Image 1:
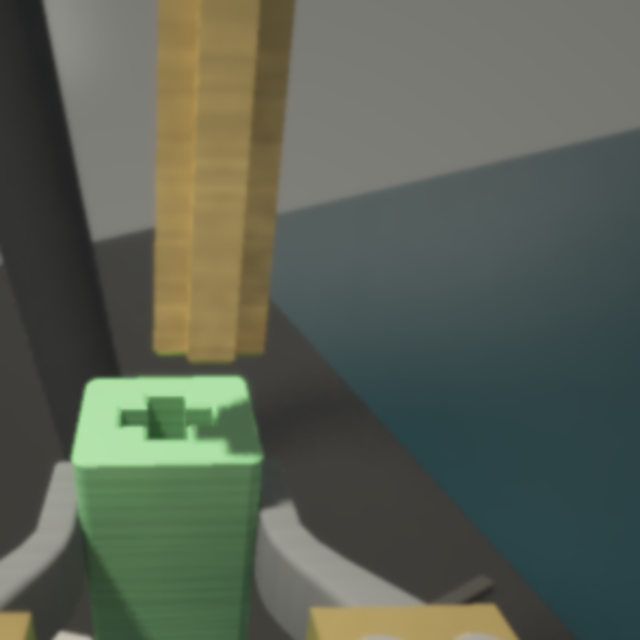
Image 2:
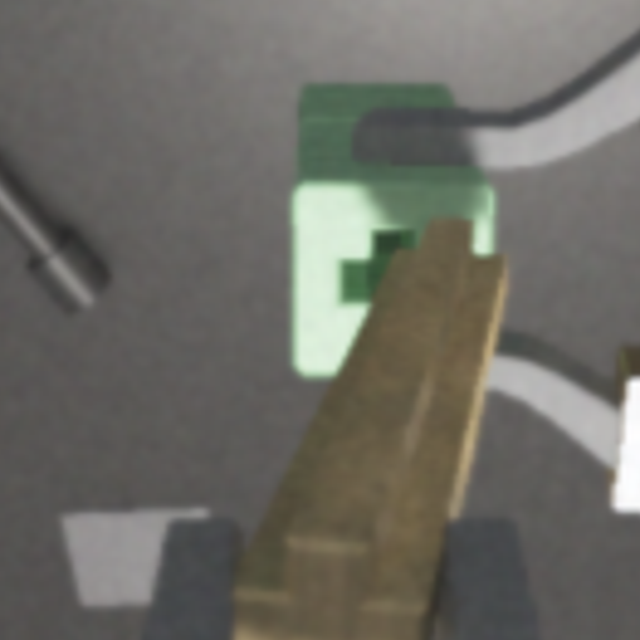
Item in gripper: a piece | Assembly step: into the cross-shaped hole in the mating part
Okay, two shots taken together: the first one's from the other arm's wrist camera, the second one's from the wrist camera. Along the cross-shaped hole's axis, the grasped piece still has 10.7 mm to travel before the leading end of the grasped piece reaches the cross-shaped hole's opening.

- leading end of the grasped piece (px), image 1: [207, 350]
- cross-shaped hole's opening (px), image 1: [166, 414]
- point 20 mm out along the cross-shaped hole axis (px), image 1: [163, 246]
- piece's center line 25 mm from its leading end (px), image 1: [221, 70]
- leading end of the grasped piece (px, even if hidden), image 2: [451, 272]
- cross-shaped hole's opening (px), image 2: [391, 283]
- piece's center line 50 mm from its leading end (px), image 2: [391, 445]
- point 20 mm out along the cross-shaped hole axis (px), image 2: [400, 344]
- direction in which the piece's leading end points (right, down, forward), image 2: [0.15, -0.49, 0.86]
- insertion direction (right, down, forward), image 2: [-0.02, -0.53, 0.85]
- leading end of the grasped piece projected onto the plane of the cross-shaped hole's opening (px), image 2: [443, 243]
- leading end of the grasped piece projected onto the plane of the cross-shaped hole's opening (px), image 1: [205, 436]
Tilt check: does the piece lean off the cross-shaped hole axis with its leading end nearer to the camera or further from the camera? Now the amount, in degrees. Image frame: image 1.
nearer, 10 degrees
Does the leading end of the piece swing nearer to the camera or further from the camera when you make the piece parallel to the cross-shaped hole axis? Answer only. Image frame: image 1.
further
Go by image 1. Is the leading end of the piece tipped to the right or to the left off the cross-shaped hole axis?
left
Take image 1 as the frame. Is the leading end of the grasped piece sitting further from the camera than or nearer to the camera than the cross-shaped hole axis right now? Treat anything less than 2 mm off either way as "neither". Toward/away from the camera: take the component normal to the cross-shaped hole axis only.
nearer
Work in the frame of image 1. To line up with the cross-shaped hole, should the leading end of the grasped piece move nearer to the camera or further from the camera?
further
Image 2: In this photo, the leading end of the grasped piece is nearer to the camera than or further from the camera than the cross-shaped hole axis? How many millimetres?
nearer, 3.1 mm
